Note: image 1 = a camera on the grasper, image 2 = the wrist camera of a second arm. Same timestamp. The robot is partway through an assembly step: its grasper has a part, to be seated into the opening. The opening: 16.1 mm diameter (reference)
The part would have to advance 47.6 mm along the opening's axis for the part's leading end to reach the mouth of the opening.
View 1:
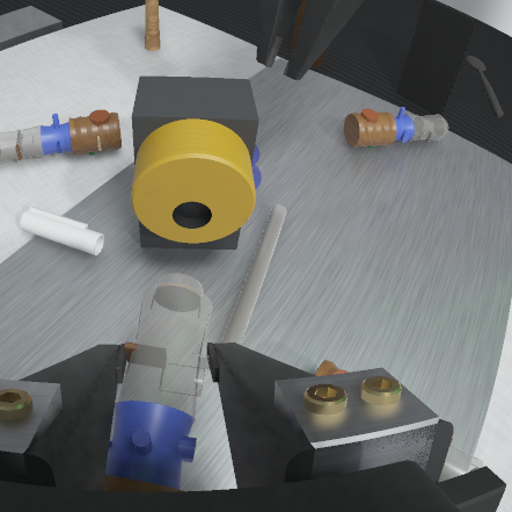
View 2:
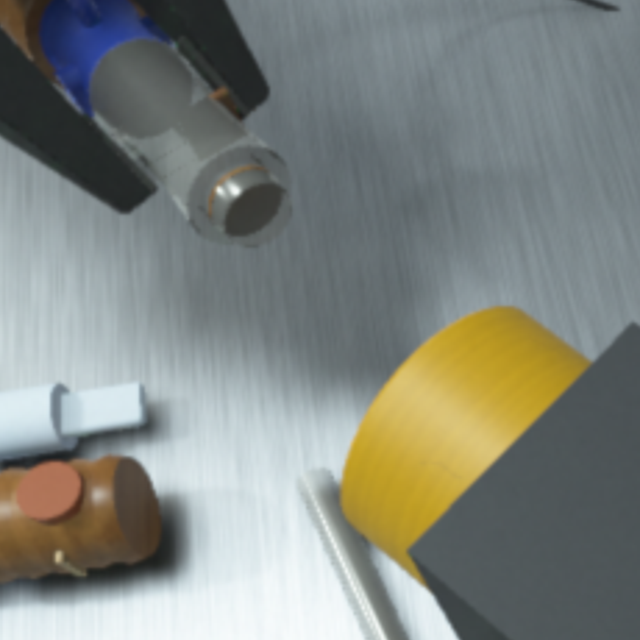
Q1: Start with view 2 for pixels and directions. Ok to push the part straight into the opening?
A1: No. Tilt the part's tail end 8° down in the image and 3° toward the camera, pivoting on its tip. Shift the part 10.1 mm down in the image and 17.8 mm away from the camera. Then slide it straight in.
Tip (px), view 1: (180, 286)
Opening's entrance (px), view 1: (192, 215)
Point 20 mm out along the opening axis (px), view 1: (192, 254)
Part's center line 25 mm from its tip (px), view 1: (164, 362)
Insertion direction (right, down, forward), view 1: [0.02, -0.70, 0.71]
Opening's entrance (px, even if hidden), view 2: (448, 435)
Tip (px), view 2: (259, 216)
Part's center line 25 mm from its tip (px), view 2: (185, 136)
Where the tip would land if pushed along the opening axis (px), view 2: (448, 363)
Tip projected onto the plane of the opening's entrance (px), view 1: (182, 178)
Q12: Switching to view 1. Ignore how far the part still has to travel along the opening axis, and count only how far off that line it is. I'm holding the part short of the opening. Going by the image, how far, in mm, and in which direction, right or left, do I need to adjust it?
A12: 3.9 mm, right
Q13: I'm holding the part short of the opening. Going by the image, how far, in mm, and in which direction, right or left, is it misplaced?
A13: 3.9 mm, left
